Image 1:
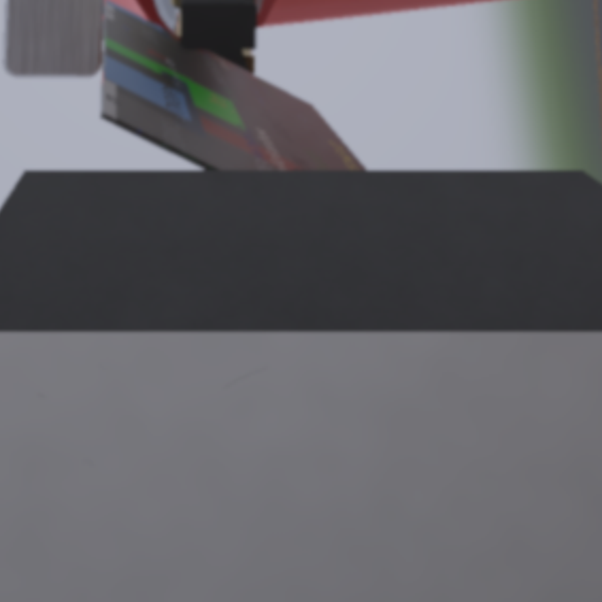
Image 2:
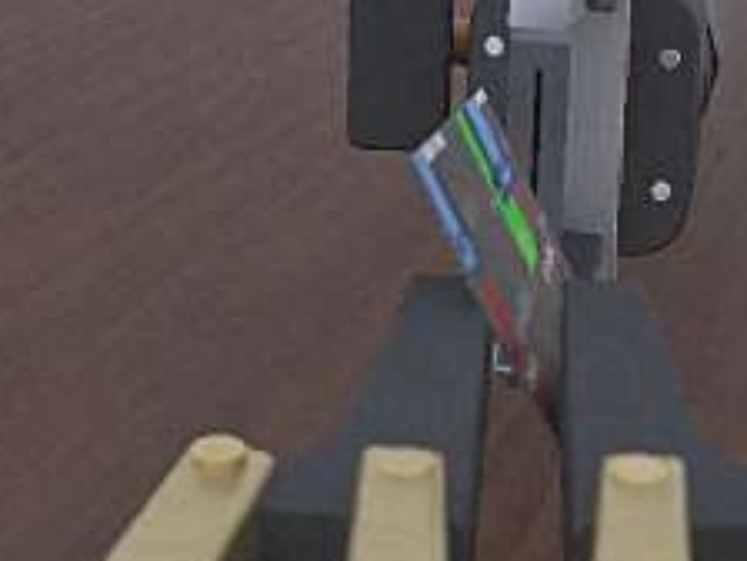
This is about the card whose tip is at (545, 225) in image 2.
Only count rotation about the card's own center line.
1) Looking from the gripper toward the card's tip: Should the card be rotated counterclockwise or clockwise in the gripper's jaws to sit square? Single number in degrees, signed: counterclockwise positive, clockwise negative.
-27

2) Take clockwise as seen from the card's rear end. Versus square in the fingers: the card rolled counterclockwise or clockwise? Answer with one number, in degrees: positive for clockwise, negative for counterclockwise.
-27

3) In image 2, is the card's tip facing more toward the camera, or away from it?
away

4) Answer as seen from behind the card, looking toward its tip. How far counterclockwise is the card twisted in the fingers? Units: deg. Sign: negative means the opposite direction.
27
